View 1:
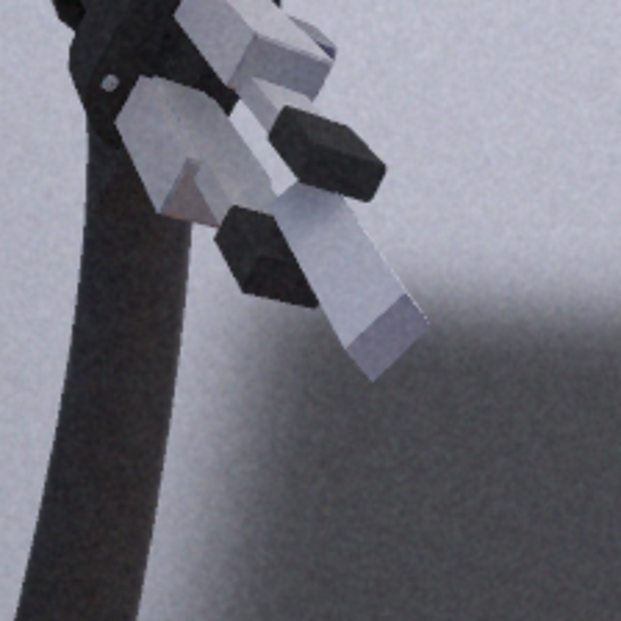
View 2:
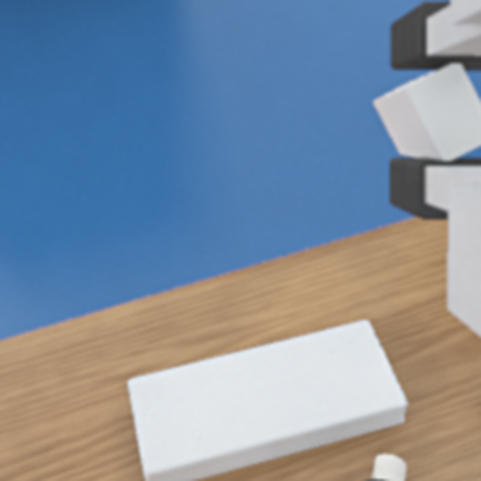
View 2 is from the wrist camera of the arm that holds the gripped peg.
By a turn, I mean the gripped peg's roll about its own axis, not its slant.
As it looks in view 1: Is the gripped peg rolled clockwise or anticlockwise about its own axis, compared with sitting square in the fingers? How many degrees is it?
28 degrees clockwise
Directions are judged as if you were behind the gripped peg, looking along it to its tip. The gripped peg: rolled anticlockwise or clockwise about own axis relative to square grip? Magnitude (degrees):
28 degrees anticlockwise
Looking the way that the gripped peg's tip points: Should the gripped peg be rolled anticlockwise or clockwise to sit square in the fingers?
Clockwise
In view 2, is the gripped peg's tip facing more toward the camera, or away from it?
Away
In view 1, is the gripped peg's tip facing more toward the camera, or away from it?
Toward
